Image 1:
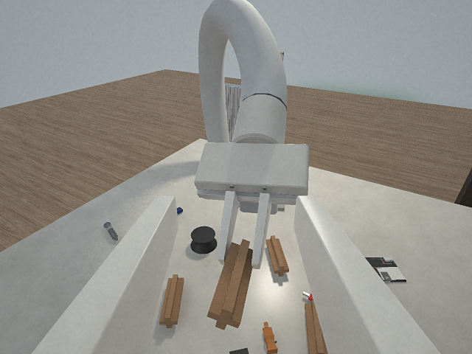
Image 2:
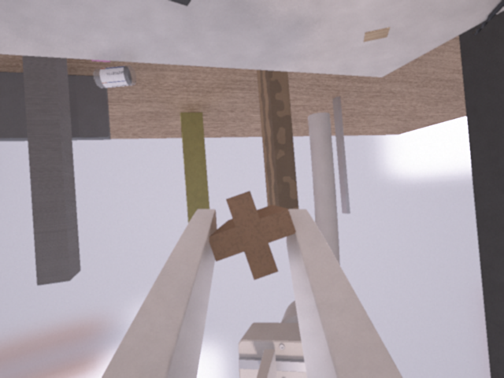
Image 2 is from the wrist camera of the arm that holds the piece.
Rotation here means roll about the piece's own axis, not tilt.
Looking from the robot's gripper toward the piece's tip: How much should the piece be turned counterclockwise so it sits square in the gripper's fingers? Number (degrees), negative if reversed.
-19
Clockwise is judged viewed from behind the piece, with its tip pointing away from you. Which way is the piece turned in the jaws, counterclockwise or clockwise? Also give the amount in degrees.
counterclockwise, 19°
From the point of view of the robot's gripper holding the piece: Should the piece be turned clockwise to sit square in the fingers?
yes
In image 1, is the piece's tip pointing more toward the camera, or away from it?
toward
